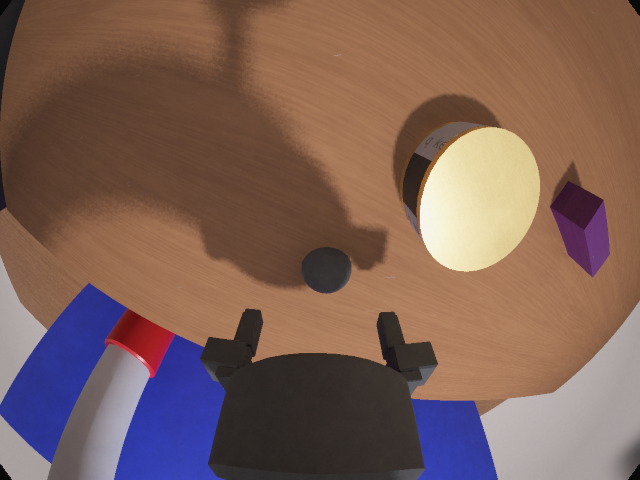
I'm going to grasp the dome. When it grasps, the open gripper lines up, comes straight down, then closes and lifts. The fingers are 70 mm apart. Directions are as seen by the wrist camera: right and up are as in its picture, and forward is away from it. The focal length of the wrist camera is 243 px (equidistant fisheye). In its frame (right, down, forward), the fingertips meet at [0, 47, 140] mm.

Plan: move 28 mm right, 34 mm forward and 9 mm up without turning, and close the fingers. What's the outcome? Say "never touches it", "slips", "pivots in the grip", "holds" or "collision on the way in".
collision on the way in

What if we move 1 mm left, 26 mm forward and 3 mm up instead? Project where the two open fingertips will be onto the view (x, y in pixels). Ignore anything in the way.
[269, 300] and [367, 302]

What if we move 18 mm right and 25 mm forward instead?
[296, 306] and [394, 306]

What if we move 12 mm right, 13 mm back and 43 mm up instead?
[275, 246] and [405, 248]

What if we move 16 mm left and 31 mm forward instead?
[250, 302] and [345, 306]

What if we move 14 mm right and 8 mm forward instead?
[287, 313] and [395, 313]

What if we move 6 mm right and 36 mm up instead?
[270, 257] and [389, 259]

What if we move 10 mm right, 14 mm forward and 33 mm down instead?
[283, 354] and [383, 354]
